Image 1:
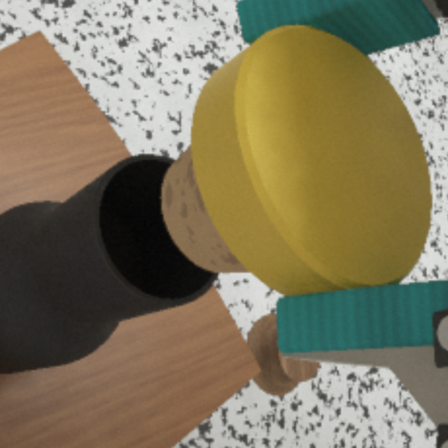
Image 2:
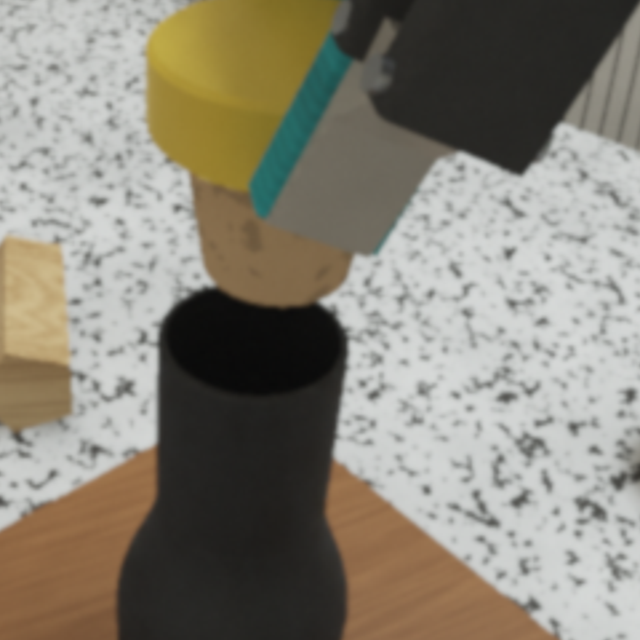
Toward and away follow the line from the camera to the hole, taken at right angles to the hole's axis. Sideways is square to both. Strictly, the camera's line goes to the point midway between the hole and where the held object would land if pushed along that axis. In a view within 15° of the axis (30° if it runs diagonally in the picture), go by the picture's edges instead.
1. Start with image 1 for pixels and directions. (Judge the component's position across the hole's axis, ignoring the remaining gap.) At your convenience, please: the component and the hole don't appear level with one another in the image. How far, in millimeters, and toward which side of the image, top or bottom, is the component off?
Toward the bottom, 1 mm
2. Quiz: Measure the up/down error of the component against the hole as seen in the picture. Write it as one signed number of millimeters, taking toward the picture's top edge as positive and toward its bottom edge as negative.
-1 mm
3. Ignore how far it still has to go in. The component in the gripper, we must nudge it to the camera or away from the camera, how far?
To the camera, 2 mm.
